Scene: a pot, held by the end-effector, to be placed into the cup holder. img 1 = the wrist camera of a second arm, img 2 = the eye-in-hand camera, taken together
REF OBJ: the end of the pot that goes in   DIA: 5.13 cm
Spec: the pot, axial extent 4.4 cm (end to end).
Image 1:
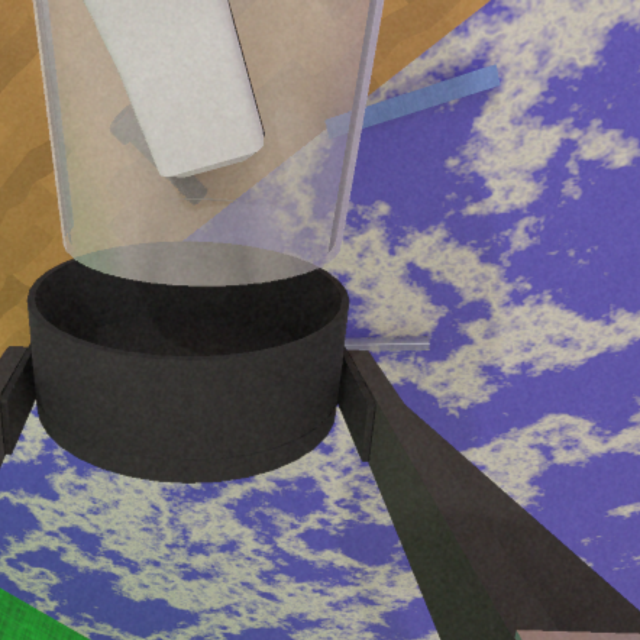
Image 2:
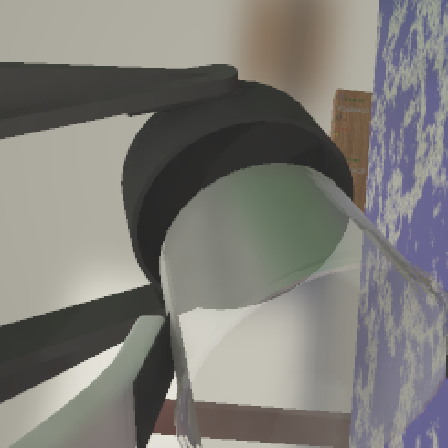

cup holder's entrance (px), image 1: (186, 289)
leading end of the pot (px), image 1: (200, 237)
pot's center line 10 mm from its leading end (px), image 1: (202, 183)
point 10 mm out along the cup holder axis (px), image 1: (187, 239)
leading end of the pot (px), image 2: (261, 250)
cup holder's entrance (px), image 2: (249, 219)
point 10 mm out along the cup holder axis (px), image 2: (260, 241)
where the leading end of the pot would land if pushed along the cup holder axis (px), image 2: (250, 227)
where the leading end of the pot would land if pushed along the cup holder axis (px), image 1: (199, 289)

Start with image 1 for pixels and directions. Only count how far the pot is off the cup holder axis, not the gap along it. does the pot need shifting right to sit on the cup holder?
no

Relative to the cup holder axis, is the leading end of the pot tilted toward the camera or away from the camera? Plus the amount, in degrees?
0°
